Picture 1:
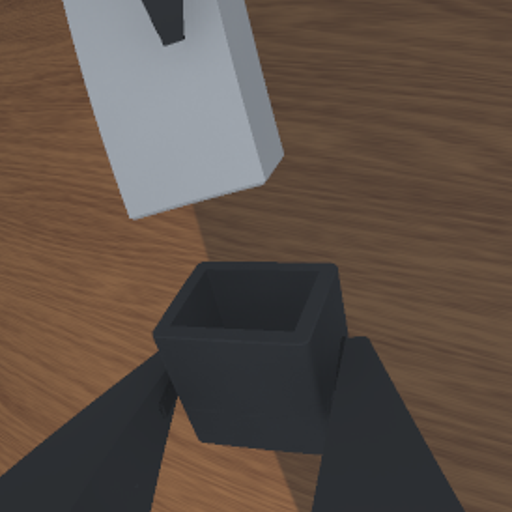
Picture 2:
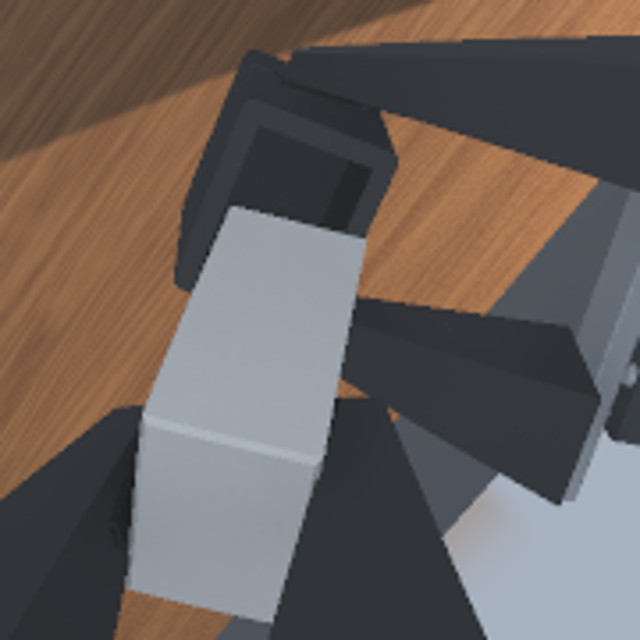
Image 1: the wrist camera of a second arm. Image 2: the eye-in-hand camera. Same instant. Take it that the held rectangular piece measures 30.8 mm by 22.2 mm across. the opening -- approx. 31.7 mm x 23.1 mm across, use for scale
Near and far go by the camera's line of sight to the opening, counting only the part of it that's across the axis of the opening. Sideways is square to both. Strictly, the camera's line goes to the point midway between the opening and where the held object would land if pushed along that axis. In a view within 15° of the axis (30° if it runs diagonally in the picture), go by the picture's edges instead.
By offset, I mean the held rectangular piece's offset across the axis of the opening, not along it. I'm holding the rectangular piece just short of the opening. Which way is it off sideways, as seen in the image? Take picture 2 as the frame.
Left.
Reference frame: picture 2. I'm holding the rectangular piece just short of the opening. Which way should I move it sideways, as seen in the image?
Right.
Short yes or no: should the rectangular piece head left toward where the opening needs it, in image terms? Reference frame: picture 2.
No
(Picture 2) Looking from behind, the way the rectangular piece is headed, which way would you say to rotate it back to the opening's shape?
Clockwise.
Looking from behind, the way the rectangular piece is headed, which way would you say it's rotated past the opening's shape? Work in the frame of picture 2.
Counterclockwise.
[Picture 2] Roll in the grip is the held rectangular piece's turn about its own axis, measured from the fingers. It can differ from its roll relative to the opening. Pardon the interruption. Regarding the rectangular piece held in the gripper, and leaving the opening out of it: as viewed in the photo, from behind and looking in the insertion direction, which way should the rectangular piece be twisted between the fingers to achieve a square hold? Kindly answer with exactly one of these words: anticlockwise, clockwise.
anticlockwise
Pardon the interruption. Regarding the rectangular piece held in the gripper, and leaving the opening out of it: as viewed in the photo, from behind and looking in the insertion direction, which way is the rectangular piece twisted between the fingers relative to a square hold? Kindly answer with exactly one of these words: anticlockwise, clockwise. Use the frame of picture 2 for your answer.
clockwise
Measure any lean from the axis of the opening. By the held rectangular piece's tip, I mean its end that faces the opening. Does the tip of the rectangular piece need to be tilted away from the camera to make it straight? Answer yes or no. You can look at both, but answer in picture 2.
yes
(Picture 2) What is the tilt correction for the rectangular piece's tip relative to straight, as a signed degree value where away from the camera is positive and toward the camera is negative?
+5°
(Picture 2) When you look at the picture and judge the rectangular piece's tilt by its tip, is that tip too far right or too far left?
The tip is too far right.
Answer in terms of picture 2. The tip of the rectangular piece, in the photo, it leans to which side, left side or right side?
right
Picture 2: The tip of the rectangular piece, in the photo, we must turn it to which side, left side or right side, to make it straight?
left
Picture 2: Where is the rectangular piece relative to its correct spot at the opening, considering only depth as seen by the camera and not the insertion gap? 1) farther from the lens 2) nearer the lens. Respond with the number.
1
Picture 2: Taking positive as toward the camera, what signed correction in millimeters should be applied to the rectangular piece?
+1.6 mm
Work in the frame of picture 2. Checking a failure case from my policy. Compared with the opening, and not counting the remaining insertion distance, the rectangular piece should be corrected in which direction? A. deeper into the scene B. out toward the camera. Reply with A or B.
B
